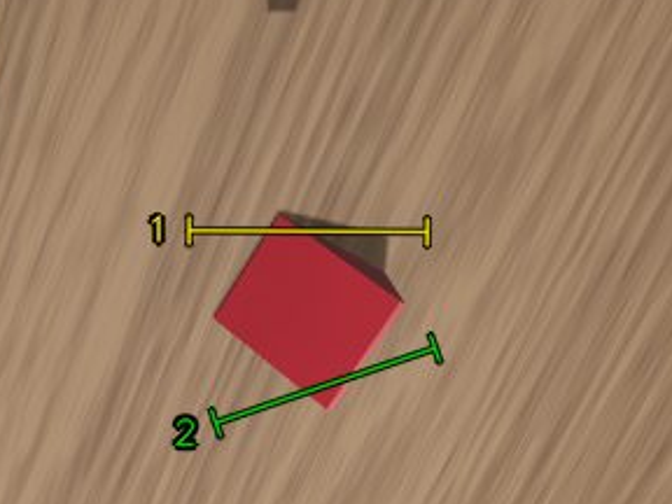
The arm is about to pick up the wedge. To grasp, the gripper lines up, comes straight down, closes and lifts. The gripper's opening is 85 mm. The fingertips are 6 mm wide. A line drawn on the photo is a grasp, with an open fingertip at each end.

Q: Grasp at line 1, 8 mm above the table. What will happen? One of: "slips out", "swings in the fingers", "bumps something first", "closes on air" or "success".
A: slips out
